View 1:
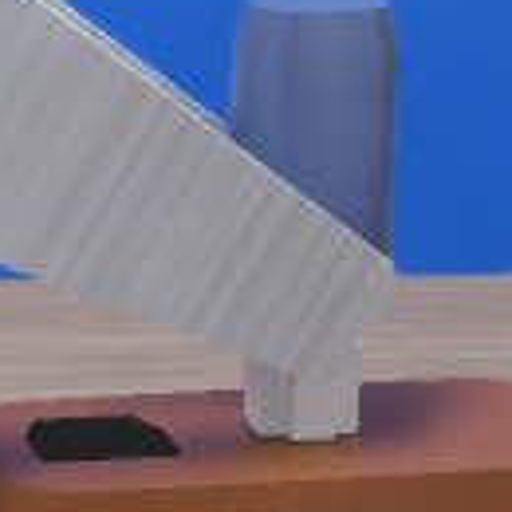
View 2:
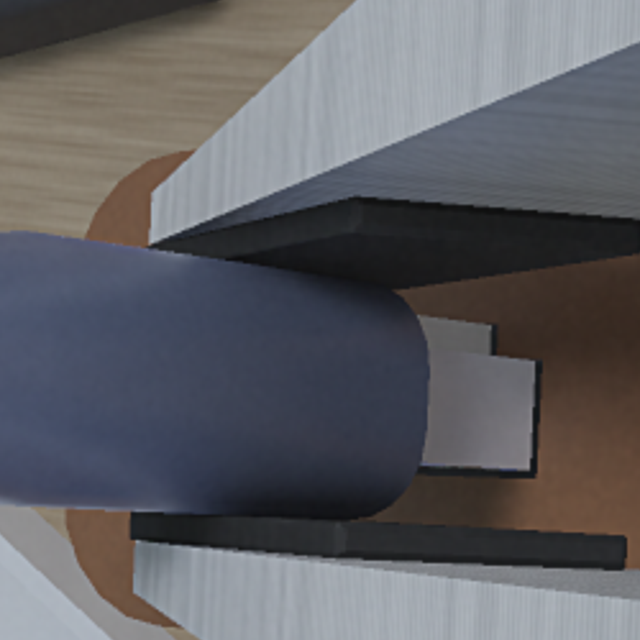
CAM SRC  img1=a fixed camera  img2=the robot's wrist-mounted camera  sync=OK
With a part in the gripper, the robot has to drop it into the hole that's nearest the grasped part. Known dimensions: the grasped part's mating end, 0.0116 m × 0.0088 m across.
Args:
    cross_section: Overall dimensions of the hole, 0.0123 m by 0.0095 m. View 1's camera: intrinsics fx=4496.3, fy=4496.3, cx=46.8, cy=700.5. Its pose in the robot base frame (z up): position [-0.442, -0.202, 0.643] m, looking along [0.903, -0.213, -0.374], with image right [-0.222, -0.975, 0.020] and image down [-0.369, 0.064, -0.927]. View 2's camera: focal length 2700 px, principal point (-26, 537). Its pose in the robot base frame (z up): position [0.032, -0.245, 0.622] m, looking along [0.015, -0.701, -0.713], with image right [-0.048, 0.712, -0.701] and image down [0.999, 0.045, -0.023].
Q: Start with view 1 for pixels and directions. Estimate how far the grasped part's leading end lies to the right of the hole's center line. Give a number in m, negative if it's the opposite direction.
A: 0.0000

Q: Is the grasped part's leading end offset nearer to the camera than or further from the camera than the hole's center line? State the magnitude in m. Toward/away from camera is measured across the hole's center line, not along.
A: 0.0002 m nearer
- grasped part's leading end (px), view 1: (300, 426)
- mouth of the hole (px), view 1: (300, 427)
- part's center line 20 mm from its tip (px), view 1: (307, 256)
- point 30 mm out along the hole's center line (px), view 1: (311, 171)
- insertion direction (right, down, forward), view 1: [-0.02, 0.93, 0.37]
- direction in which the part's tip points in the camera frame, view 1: [-0.02, 0.93, 0.37]
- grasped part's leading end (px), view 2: (454, 414)
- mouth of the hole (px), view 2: (454, 417)
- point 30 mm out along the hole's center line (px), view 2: (137, 387)
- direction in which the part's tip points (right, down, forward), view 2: [0.70, 0.02, 0.71]
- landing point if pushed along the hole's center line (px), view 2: (456, 414)
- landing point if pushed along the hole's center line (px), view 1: (300, 427)
